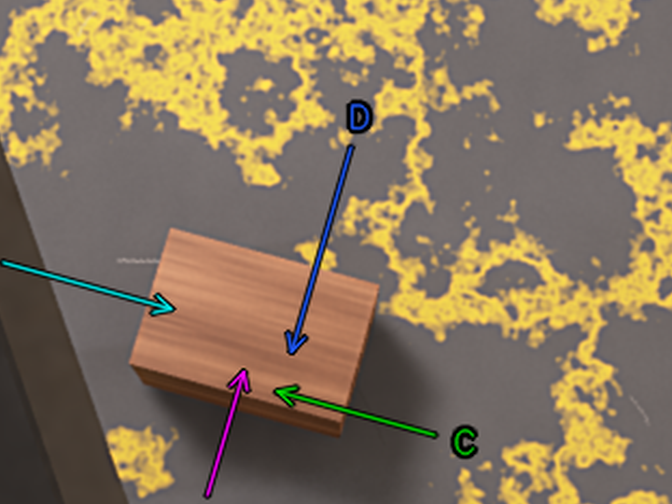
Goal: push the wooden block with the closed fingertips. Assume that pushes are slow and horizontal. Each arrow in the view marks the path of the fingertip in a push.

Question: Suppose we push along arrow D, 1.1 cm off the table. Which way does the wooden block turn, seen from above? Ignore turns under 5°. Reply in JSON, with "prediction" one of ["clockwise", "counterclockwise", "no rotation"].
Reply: {"prediction": "clockwise"}

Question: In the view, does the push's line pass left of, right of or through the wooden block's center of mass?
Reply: Right of it

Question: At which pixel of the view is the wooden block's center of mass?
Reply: (257, 336)

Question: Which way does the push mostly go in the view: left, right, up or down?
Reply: down

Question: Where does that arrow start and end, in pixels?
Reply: From (351, 146) to (291, 351)
